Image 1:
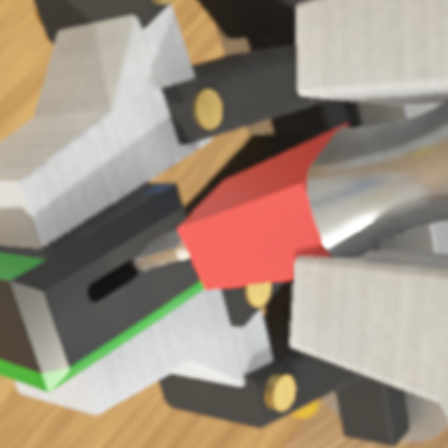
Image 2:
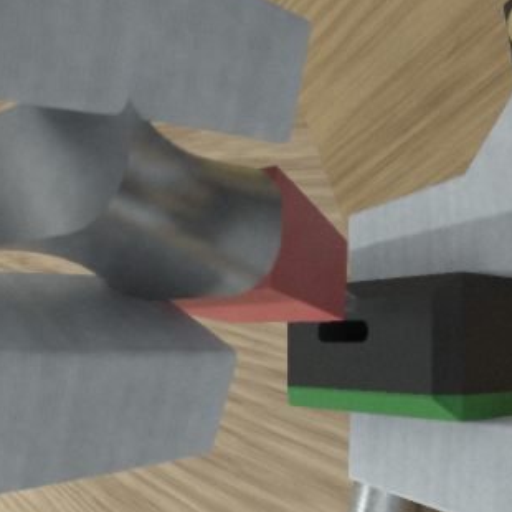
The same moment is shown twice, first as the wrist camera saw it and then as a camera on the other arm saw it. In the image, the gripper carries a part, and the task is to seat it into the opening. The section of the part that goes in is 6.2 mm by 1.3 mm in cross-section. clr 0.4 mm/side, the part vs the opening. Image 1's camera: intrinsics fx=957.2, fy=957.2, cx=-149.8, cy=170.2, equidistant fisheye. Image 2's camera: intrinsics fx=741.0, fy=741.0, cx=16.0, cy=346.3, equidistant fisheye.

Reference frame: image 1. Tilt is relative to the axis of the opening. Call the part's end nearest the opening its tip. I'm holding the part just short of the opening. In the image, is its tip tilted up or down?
Down
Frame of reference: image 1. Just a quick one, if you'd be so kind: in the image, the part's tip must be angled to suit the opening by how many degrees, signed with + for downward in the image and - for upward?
-18.7°
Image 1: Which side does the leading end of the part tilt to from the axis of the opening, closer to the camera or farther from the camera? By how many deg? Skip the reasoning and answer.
Closer, 10.6°
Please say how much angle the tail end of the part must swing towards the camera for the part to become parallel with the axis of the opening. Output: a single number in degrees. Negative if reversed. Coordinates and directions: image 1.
10.6
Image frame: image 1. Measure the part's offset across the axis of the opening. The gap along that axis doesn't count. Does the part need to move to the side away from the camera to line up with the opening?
No
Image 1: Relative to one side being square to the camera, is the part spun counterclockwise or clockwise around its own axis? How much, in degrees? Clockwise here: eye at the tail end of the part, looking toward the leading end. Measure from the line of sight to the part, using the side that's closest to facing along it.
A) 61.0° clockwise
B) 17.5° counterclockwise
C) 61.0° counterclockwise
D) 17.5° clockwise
B
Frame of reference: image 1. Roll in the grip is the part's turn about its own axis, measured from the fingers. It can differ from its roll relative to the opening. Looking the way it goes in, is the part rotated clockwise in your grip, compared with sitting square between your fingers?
No
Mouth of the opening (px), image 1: (113,280)
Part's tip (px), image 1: (147,253)
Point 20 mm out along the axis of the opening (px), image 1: (259,304)
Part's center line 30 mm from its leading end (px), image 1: (428,166)
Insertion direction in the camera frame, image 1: [-0.39, -0.01, 0.92]
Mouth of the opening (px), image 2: (342,331)
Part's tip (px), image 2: (331,305)
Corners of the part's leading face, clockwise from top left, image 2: (307,300), (357,298), (356,311), (306,312)
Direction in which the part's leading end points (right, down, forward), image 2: [0.77, 0.18, 0.62]
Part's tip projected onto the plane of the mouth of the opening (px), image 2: (359,307)
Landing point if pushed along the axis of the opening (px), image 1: (124,250)
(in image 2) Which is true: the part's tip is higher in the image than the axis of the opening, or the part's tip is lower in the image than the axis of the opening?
Higher
